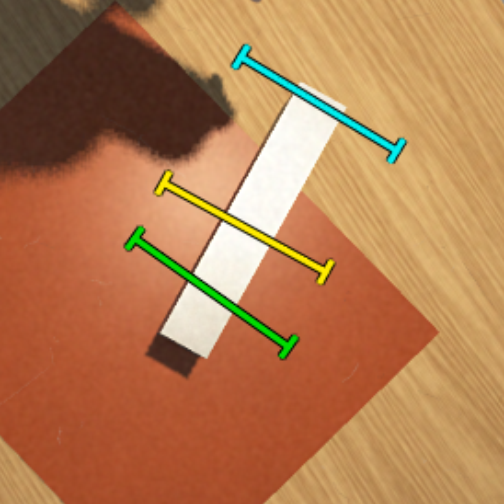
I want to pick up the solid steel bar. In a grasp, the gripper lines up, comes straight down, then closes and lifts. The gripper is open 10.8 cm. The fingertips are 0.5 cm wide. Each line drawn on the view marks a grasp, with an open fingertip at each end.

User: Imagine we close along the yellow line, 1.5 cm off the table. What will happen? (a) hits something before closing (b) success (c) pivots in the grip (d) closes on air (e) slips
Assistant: b
